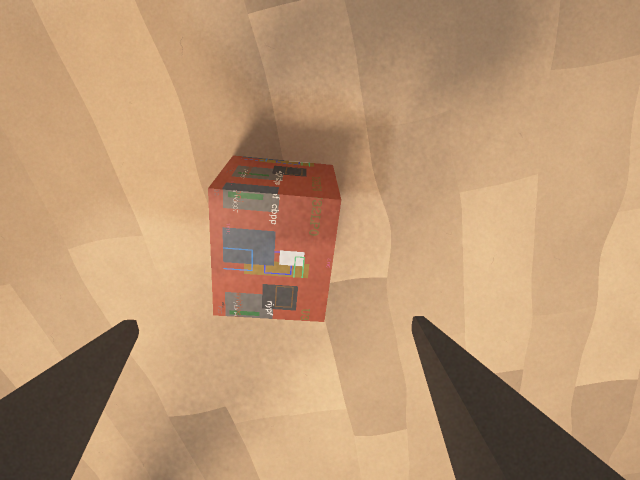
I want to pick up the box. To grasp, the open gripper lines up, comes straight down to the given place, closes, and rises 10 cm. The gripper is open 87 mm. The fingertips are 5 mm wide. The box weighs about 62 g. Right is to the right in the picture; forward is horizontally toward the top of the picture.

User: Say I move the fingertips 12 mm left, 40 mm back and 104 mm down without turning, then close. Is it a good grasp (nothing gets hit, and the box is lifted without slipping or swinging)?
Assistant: Yes.

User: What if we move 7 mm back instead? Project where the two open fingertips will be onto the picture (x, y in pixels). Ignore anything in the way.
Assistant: (142, 342) and (409, 338)
